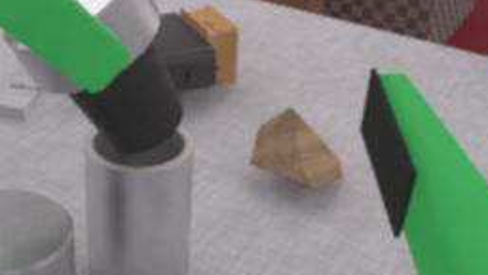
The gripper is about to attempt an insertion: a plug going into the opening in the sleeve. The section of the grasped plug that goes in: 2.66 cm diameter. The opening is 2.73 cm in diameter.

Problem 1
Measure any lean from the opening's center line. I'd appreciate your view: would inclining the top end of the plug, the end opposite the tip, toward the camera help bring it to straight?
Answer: No
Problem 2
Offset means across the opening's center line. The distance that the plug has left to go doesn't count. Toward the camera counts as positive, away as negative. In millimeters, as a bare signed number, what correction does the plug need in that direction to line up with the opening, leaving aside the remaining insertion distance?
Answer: -8.8
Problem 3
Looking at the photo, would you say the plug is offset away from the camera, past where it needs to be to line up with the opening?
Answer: No
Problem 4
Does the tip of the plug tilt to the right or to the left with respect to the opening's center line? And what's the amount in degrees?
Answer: 27° right
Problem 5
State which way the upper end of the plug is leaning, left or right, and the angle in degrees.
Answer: Left, 27 degrees
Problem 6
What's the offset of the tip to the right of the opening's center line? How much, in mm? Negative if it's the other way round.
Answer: 2.0
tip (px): (146, 124)
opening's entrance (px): (139, 142)
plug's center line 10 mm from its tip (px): (129, 98)
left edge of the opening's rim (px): (92, 142)
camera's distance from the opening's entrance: 24.2 cm
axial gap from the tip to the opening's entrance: 11.2 mm
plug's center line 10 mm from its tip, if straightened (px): (146, 92)
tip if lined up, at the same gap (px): (139, 109)
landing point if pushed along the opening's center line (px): (145, 158)
